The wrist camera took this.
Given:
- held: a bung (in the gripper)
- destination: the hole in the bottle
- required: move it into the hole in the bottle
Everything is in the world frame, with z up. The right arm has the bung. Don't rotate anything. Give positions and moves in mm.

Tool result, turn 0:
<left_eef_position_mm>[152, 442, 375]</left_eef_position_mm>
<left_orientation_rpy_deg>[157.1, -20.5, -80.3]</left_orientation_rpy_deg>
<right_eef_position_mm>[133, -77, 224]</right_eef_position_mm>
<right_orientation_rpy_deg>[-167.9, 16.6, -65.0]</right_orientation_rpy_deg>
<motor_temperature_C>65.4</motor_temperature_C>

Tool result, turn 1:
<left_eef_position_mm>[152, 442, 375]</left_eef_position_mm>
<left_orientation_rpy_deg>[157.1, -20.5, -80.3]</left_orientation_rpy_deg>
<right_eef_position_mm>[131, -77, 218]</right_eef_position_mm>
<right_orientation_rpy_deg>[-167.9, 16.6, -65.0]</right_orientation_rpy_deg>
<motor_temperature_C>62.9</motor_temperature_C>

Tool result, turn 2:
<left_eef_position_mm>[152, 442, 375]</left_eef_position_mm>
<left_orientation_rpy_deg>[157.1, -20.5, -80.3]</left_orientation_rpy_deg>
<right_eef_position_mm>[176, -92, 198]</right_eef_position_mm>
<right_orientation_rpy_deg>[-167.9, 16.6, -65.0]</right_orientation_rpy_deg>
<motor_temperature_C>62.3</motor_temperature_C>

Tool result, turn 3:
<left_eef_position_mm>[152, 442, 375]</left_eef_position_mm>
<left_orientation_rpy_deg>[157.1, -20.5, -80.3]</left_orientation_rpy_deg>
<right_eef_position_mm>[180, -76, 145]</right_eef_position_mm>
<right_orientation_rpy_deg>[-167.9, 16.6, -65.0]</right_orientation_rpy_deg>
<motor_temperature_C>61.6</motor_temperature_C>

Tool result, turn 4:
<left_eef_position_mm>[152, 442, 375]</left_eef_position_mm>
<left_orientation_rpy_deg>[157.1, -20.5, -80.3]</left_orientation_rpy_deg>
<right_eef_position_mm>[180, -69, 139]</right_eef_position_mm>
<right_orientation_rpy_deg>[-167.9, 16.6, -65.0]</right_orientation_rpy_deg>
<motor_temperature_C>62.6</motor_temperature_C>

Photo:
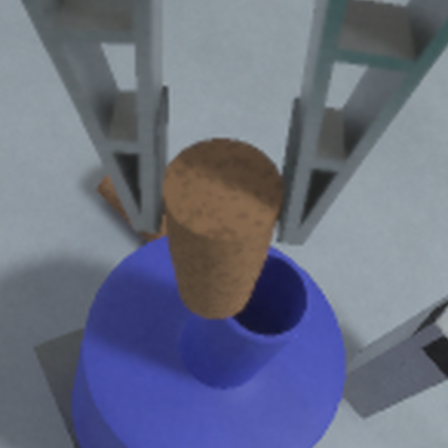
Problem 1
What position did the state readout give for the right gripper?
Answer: [180, -69, 139]
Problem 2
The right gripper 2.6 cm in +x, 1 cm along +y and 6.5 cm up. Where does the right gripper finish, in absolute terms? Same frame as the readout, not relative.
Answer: [206, -59, 204]
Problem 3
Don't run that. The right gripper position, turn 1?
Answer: [131, -77, 218]
